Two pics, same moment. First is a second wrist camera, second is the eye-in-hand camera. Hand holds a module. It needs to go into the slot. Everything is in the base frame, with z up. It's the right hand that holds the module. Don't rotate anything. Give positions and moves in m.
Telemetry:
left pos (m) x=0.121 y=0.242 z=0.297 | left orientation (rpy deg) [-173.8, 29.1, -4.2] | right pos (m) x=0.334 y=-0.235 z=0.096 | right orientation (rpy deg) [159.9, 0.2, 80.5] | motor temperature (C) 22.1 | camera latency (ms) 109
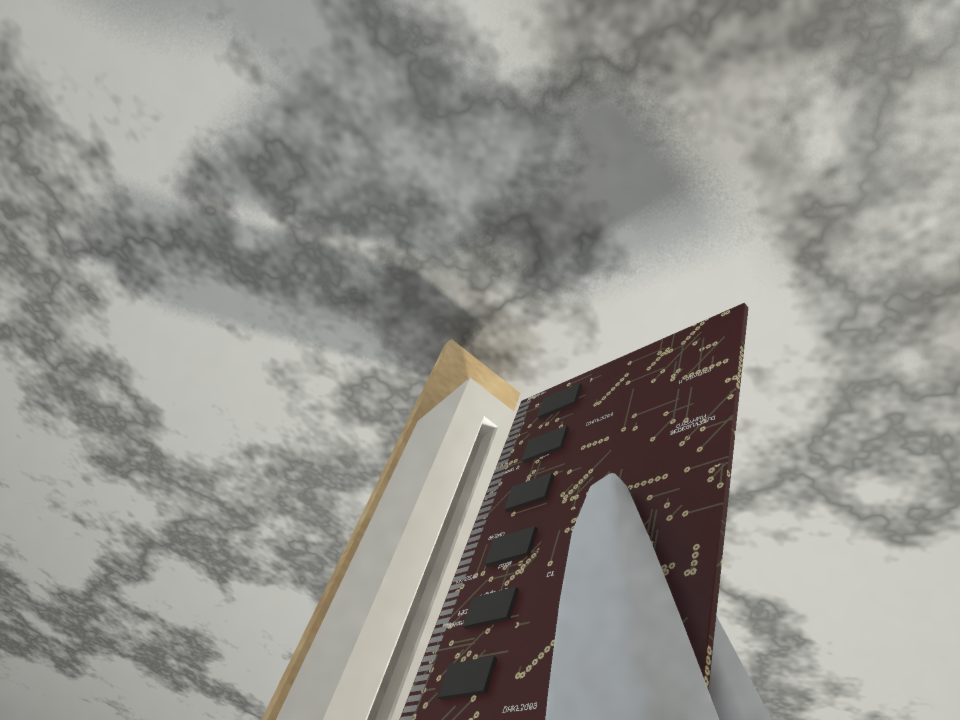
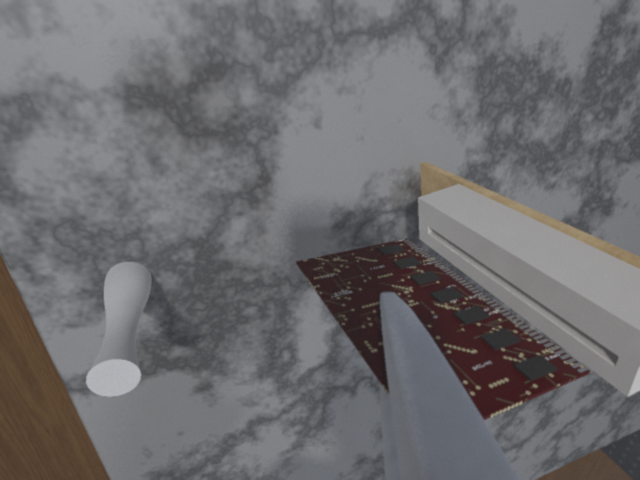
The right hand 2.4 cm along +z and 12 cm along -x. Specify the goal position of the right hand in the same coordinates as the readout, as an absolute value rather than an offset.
x=0.214 y=-0.235 z=0.120
